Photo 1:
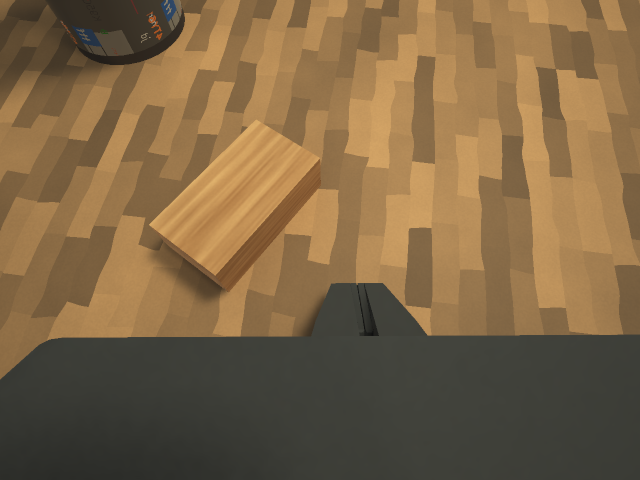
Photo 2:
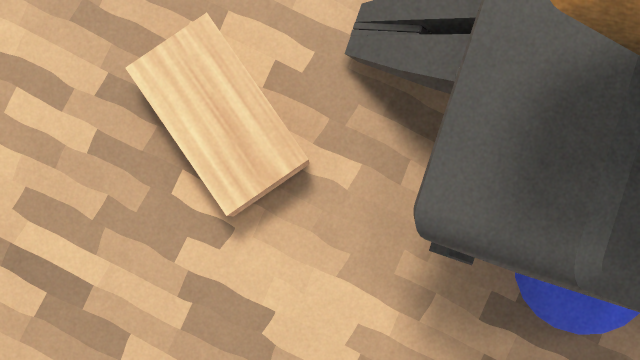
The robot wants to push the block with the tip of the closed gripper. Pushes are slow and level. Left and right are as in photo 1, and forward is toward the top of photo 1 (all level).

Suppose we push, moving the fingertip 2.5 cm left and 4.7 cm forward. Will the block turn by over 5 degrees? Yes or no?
Yes

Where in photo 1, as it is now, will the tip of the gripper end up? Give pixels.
(286, 170)

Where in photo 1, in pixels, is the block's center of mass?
(242, 203)
